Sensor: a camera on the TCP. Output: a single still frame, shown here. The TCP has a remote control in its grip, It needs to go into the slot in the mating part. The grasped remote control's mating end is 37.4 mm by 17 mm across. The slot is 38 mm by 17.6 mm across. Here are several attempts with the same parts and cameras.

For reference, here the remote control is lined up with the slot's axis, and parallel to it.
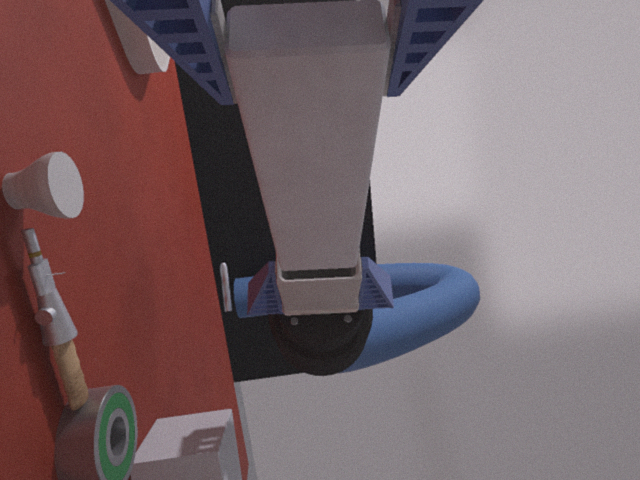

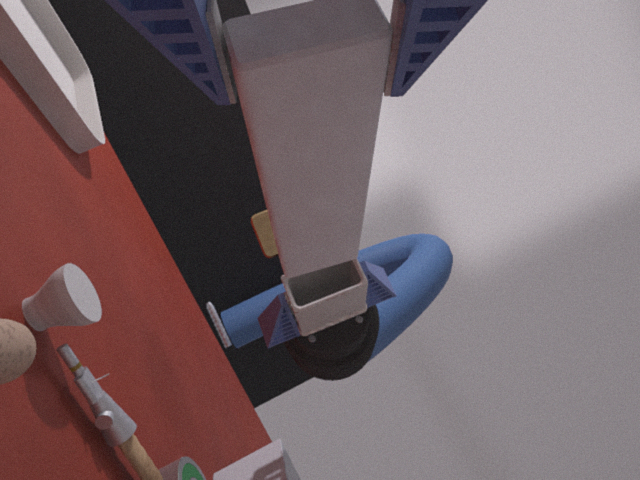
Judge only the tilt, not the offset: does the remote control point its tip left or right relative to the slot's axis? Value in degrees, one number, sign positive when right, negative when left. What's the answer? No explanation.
-2

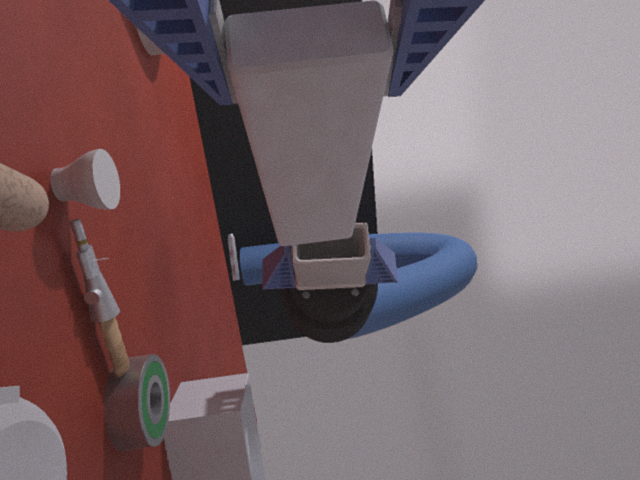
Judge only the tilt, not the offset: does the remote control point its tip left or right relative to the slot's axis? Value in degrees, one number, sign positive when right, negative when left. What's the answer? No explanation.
-1
